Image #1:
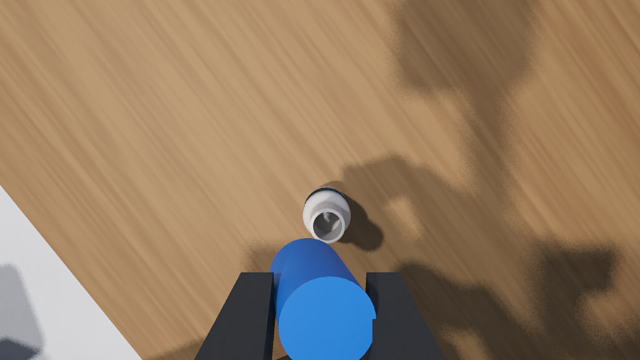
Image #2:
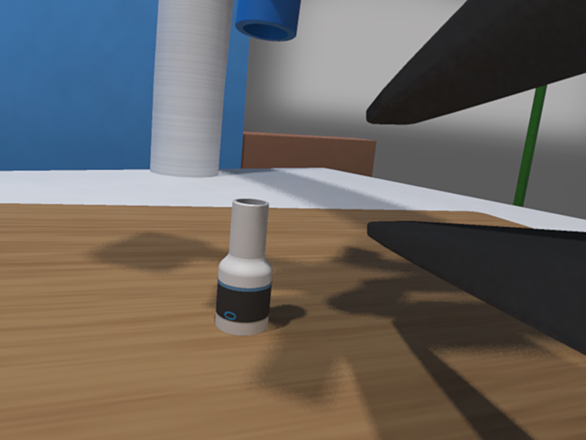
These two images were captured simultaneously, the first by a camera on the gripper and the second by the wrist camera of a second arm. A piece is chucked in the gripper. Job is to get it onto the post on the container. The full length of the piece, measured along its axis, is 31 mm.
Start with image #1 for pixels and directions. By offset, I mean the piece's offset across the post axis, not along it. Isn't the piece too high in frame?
No
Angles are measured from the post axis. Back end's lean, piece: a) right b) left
a
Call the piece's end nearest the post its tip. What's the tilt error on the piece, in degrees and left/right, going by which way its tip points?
7.9° left
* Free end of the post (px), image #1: x=327, y=226
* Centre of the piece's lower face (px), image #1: x=306, y=273
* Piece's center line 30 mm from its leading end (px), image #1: x=327, y=323
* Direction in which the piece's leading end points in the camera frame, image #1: [-0.14, -0.10, 0.99]
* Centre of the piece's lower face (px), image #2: x=265, y=31
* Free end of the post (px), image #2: x=250, y=201
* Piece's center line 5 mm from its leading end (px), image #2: x=268, y=11
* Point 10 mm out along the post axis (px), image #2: x=253, y=166
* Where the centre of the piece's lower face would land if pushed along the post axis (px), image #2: x=252, y=205
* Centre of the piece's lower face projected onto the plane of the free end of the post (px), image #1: x=310, y=234
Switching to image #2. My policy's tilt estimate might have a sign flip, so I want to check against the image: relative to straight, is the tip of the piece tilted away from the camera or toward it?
The tip is tilted toward the camera.
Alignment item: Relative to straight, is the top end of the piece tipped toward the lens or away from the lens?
The top end is tipped 7.3° away from the lens.
